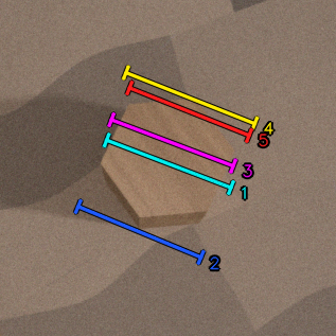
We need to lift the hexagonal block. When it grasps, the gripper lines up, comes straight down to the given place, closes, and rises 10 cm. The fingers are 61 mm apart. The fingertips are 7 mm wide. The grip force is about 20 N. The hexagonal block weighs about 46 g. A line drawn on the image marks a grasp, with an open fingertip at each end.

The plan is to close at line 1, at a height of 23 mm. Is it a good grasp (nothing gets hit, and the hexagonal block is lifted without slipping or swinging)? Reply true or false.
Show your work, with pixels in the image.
Open fingertips: [106, 140] and [230, 187]
Way in: clear.
The fingers overlap it by 11 mm from their tips.
Width at the pads: 51 mm
Once gripped, the pads press on it head-on.
Weight: about 46 g
Center of mass: [165, 166], 0 mm horizontally from the middle of where it's gripped
The pads can hold that.
Answer: true
